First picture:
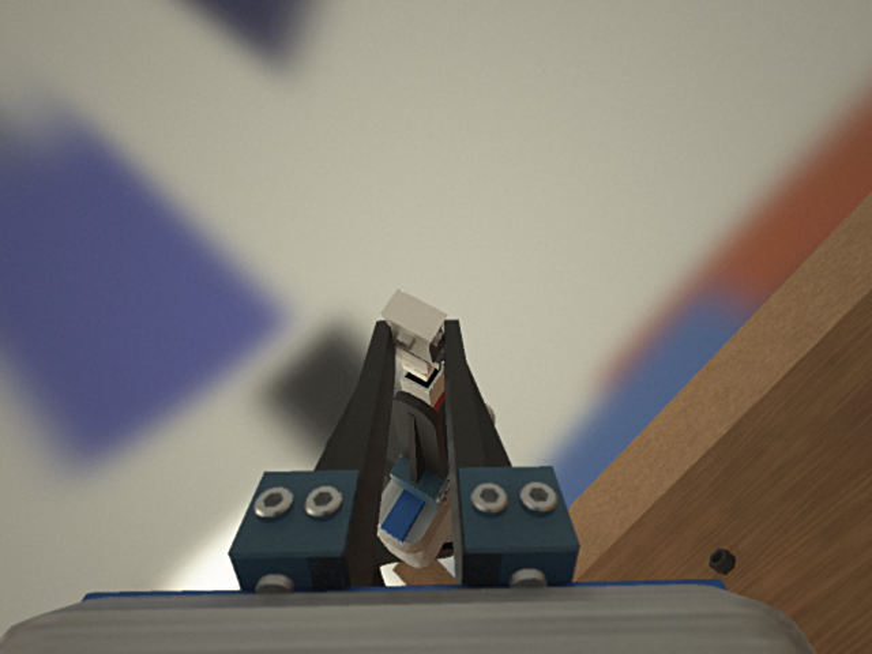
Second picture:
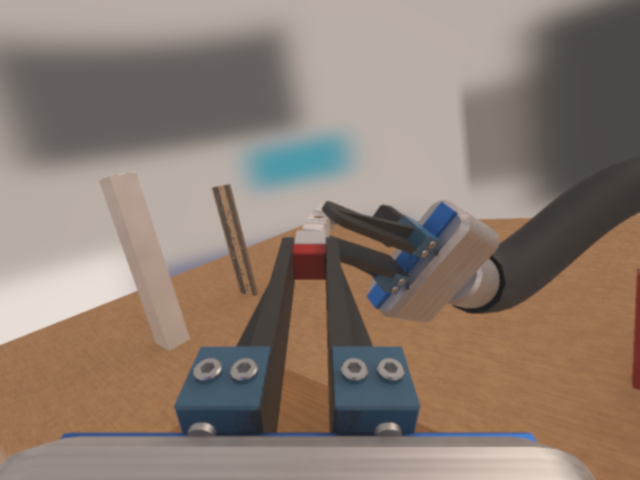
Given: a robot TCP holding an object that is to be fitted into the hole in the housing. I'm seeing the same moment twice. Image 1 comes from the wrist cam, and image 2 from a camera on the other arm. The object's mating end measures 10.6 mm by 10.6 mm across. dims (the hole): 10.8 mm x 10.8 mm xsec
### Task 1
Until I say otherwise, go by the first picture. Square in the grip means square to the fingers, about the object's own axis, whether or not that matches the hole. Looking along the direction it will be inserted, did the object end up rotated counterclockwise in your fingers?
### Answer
No

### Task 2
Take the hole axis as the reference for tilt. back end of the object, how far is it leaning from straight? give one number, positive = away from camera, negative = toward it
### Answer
-13°

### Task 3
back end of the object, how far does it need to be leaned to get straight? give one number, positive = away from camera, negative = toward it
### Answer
+13°

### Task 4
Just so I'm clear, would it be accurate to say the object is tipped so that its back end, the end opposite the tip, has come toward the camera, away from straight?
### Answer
Yes
